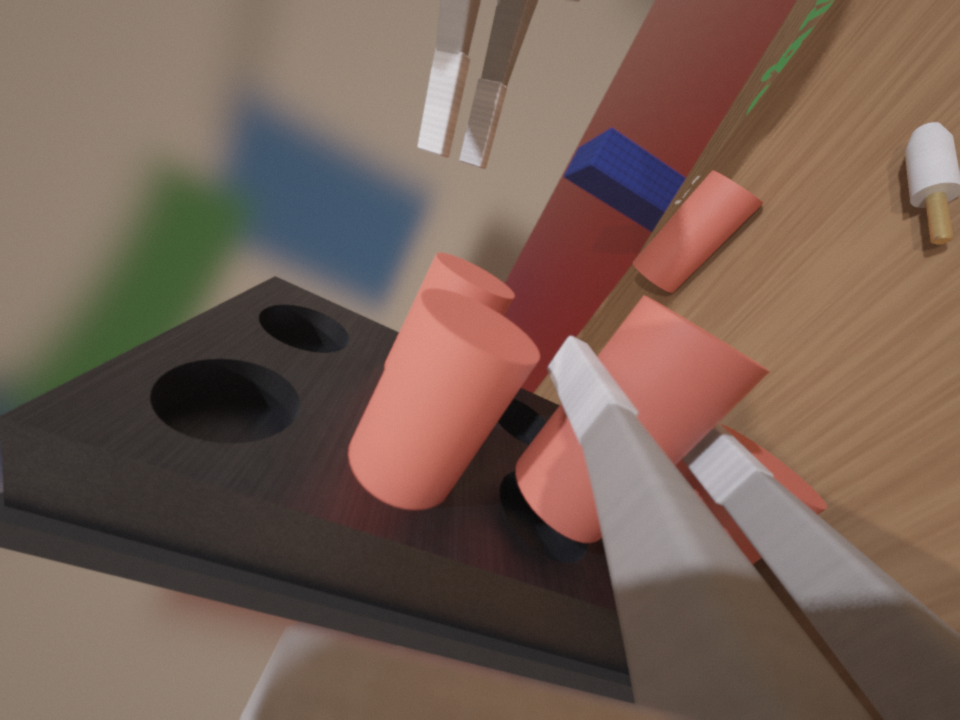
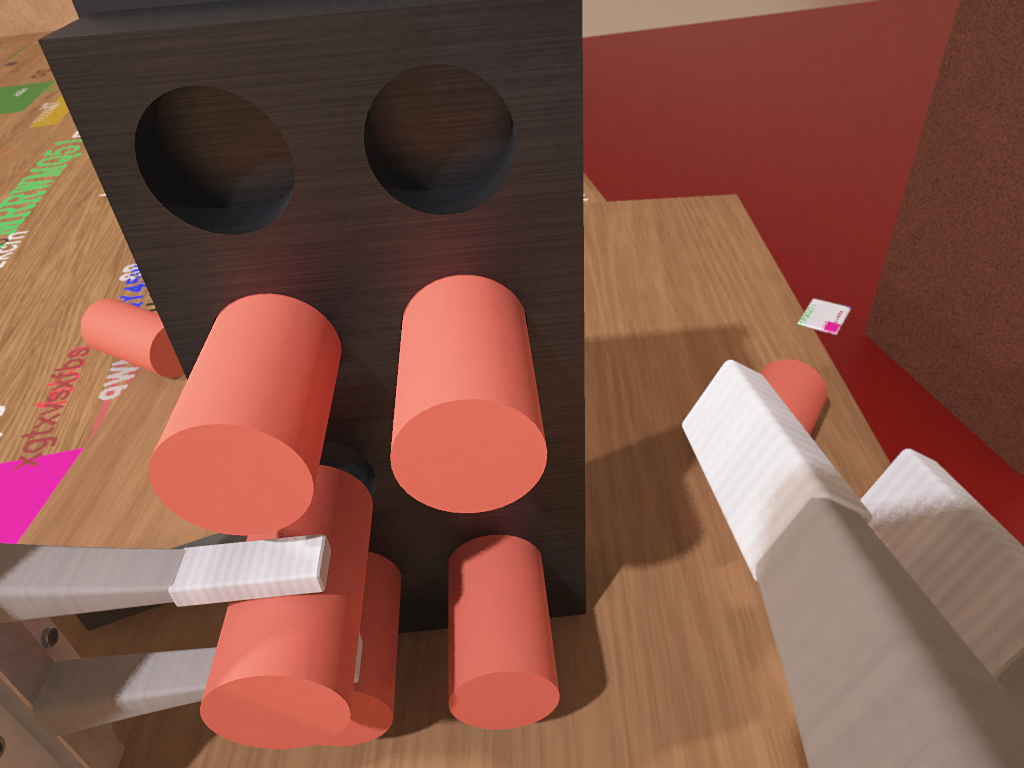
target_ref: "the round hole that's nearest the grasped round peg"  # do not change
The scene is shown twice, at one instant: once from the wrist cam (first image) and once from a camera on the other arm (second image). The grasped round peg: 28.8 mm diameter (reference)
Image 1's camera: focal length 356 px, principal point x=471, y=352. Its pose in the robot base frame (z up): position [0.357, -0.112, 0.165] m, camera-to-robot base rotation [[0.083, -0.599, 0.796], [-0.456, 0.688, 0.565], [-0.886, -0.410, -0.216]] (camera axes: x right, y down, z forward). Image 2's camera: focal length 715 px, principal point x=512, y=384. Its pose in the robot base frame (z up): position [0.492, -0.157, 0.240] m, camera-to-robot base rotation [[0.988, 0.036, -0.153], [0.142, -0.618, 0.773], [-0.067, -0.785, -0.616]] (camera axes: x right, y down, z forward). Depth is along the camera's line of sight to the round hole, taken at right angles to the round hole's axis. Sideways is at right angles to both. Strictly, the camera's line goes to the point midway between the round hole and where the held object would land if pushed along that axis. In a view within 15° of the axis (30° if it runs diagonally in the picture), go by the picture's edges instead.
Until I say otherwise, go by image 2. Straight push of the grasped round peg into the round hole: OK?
Yes. It's lined up and straight, so push it straight in.

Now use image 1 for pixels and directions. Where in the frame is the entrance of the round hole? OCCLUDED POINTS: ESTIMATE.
x=543, y=511

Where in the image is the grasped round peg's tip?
x=560, y=493

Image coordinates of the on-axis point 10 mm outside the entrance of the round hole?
x=563, y=489

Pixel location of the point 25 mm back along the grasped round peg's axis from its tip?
x=615, y=429

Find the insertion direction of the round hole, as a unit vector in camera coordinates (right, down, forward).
[-0.46, 0.80, 0.38]

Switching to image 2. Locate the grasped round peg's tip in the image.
x=316, y=504

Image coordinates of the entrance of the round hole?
x=320, y=480

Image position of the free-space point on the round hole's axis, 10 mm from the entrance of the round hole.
x=315, y=508

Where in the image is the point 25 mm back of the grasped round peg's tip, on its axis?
x=301, y=585

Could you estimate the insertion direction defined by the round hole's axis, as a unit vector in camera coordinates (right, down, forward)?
[-0.07, -0.61, 0.79]

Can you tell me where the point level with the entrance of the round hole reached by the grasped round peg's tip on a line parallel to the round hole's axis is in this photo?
x=321, y=481

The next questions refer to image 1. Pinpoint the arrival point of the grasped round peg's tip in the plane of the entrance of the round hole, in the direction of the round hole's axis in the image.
x=544, y=511
